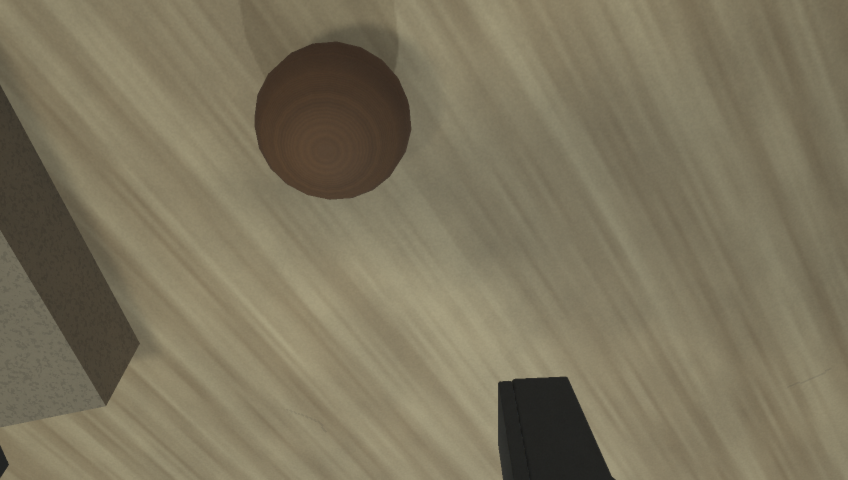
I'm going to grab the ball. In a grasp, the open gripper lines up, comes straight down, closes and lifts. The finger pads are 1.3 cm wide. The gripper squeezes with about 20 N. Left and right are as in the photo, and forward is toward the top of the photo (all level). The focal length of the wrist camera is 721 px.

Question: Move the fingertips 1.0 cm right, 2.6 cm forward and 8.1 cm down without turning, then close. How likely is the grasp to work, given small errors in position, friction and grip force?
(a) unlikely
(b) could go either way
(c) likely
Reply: c

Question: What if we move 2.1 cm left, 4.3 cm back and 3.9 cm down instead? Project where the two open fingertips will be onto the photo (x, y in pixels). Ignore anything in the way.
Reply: [42, 452] and [378, 437]

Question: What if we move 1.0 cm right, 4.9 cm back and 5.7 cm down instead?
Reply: [203, 413] and [505, 400]
